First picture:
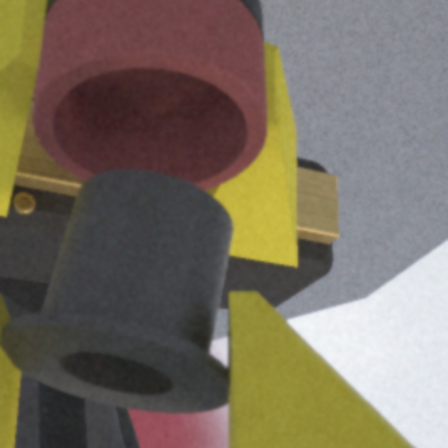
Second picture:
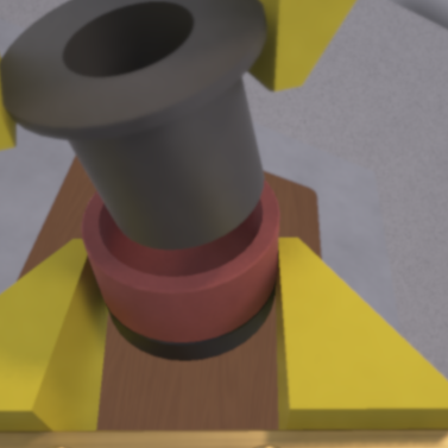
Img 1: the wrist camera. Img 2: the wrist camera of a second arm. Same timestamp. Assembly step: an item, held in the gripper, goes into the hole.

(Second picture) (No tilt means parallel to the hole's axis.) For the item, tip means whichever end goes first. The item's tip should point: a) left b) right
a
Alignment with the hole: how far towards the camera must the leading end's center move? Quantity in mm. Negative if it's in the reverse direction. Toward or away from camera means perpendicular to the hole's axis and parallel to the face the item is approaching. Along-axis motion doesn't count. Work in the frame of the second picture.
-7
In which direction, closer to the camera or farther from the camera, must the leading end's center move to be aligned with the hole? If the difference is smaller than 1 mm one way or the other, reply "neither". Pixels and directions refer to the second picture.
farther
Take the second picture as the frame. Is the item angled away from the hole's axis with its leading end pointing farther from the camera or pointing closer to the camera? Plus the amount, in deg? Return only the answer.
farther, 1°
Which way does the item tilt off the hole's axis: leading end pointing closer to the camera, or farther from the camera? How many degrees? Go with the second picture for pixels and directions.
farther, 1°
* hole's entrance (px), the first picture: (151, 135)
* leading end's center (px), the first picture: (155, 217)
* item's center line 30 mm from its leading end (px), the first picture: (117, 371)
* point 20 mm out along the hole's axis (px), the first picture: (148, 233)
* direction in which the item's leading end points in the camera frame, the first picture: [0.17, -0.90, 0.40]
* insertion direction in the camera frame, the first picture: [-0.01, -0.92, 0.40]
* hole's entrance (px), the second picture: (181, 212)
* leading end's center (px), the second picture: (187, 188)
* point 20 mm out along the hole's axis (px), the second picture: (170, 135)
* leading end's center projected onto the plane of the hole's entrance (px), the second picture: (193, 234)
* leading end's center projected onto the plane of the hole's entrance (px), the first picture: (157, 158)
